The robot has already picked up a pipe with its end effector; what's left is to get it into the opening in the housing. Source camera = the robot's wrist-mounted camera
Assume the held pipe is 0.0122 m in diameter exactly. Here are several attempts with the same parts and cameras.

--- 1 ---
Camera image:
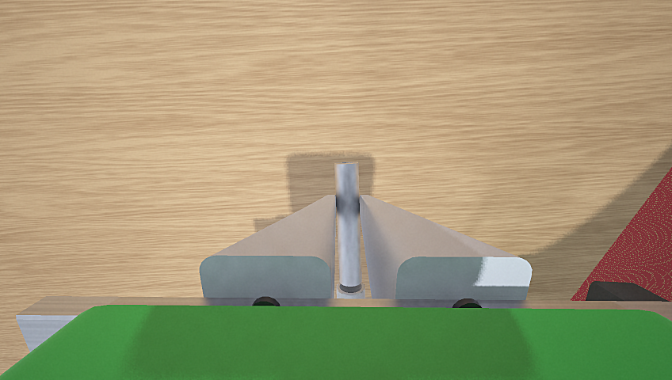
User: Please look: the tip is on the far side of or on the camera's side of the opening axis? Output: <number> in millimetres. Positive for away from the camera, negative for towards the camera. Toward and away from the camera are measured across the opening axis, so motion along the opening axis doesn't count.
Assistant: -4
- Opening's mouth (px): (350, 286)
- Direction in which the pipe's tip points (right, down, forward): [0.04, 0.98, 0.17]

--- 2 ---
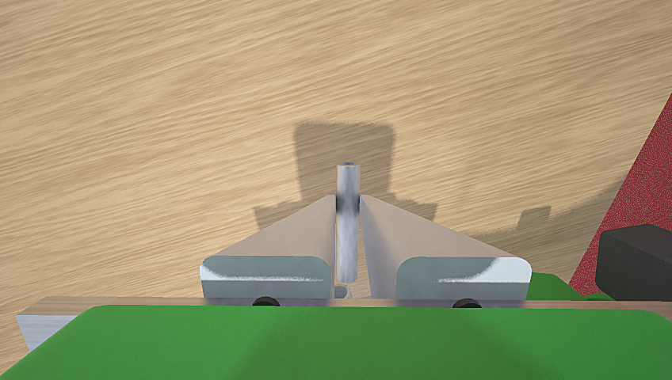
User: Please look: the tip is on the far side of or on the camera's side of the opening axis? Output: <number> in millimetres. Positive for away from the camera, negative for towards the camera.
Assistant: +9
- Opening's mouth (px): (335, 293)
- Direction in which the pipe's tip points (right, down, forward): [0.00, 0.96, 0.28]

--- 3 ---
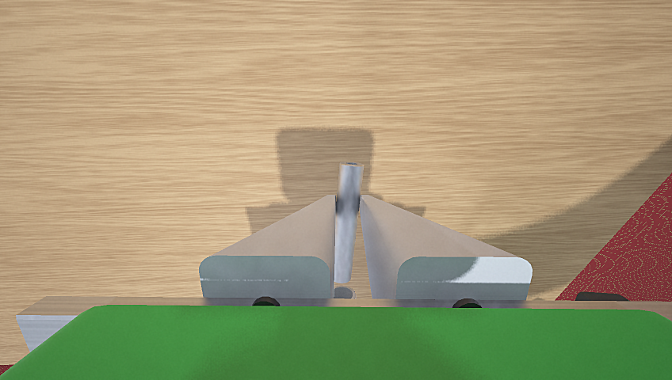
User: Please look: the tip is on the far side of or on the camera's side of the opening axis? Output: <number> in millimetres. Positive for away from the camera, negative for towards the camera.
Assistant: +2
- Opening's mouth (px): (341, 294)
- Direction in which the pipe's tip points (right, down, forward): [-0.08, 0.96, 0.27]

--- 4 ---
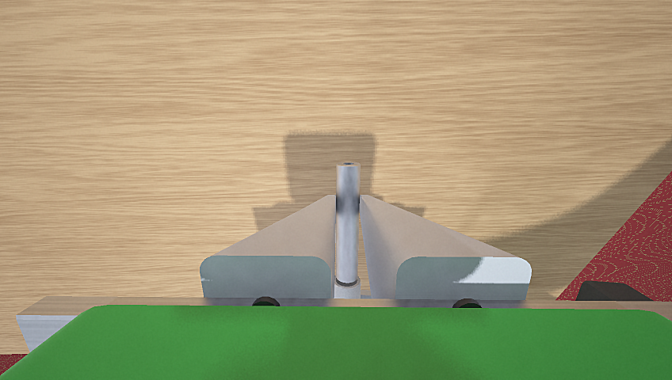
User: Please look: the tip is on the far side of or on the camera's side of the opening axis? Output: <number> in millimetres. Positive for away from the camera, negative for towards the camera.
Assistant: -2
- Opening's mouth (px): (346, 279)
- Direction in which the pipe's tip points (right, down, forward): [0.00, 0.96, 0.28]

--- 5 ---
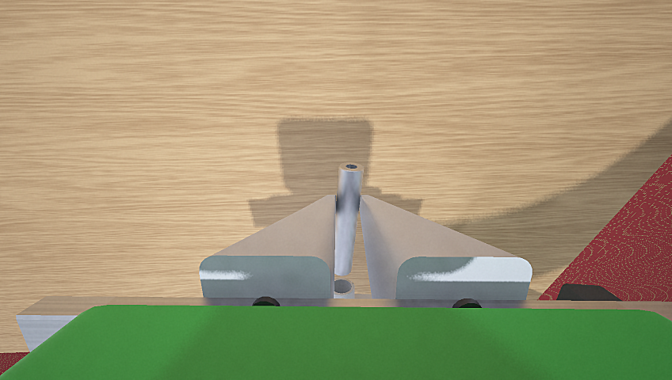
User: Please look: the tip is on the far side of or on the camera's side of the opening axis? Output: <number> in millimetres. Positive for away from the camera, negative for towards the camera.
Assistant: 0
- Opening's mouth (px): (341, 286)
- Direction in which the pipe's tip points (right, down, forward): [-0.07, 0.89, 0.44]

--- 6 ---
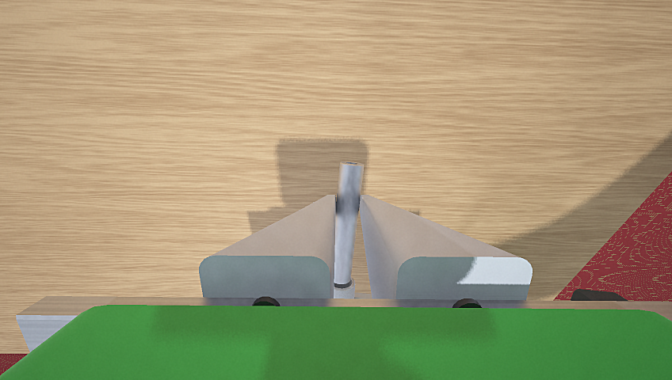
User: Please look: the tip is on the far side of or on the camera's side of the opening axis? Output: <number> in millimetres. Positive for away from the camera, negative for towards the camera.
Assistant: -1
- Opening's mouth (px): (340, 281)
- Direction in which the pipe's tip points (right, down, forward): [-0.09, 0.97, 0.24]

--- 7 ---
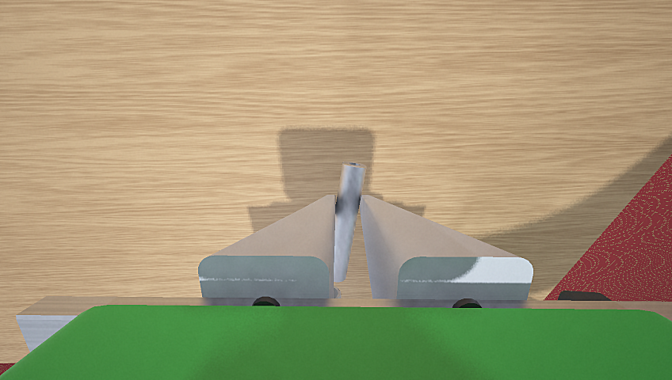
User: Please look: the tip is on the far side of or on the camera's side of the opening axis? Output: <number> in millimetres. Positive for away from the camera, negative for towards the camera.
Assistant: 0
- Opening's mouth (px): (326, 293)
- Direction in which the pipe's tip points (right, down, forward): [-0.15, 0.95, 0.28]

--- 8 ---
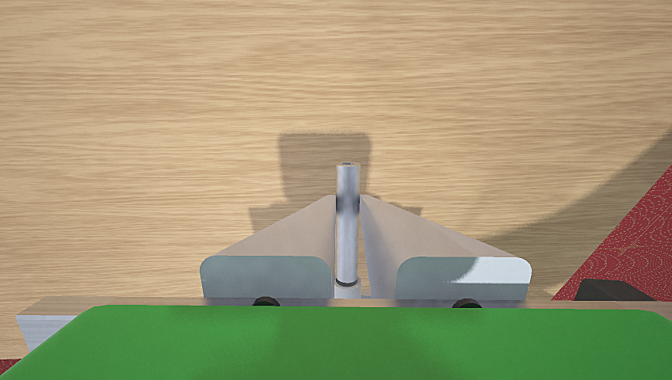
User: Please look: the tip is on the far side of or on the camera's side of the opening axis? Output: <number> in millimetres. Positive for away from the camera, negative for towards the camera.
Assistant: 0
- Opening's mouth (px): (346, 279)
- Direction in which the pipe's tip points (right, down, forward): [0.00, 0.96, 0.28]
